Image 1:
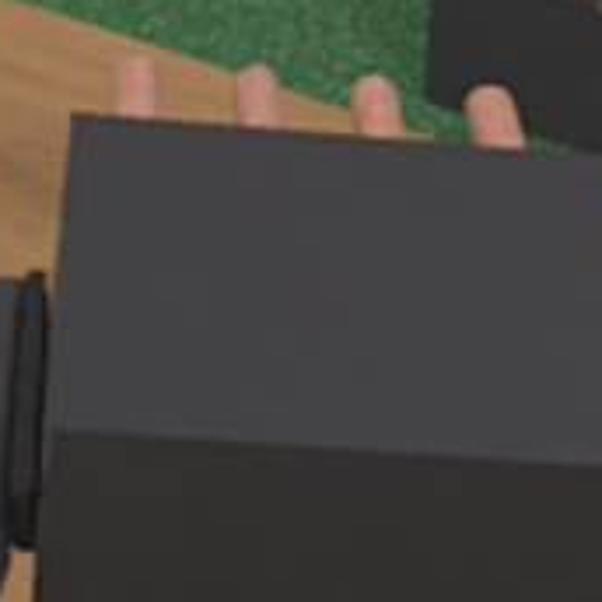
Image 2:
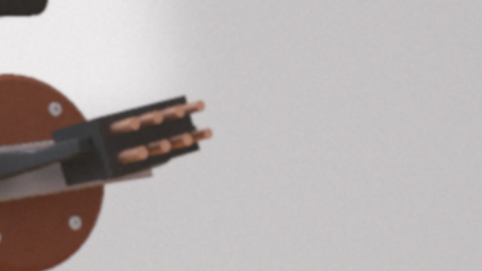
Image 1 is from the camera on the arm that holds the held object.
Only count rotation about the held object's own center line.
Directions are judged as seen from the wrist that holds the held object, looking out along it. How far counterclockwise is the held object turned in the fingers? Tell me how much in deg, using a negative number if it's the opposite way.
-6.9

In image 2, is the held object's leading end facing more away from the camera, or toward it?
Toward

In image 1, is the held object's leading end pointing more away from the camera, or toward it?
Away
